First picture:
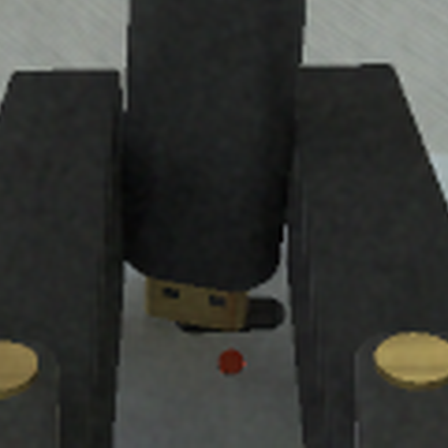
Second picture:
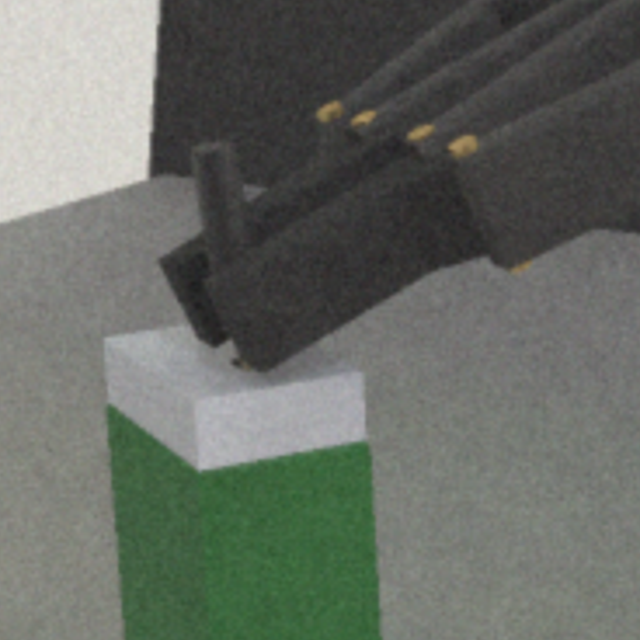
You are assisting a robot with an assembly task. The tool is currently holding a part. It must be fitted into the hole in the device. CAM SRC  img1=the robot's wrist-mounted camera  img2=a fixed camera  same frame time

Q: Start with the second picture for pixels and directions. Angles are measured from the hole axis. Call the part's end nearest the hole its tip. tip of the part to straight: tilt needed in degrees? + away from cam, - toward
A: +4°

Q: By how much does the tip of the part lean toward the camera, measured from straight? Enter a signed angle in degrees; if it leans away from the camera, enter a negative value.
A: 4°

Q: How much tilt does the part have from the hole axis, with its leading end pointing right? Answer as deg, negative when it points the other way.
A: 6

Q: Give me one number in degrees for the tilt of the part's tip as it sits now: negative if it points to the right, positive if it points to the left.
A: -6°

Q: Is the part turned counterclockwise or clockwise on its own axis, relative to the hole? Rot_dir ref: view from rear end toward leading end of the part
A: Clockwise

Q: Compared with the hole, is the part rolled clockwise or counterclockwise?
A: Clockwise

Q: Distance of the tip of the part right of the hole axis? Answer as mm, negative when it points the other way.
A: 1.1

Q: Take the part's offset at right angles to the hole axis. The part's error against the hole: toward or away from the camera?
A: Toward

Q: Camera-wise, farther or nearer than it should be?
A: Nearer

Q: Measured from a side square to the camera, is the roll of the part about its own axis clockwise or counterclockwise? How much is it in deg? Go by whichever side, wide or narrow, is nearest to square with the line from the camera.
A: Can't tell exactly from this view: probably between 14 deg clockwise and 20 deg counterclockwise. A closer look or another angle would help.

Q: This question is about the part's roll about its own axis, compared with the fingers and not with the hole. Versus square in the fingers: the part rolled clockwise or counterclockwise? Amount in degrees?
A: Clockwise, 10 deg
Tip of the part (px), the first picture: (194, 313)
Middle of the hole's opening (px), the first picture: (229, 315)
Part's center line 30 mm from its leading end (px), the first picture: (216, 24)
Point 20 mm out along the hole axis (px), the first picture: (220, 144)
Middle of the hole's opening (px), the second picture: (243, 364)
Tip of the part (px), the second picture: (249, 365)
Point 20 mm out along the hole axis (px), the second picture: (235, 251)
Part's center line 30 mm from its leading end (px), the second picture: (220, 194)
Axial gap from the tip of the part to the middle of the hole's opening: 0.5 mm
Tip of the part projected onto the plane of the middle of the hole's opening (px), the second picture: (249, 368)
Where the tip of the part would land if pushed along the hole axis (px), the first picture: (195, 317)

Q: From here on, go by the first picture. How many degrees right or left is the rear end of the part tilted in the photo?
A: 6° right.
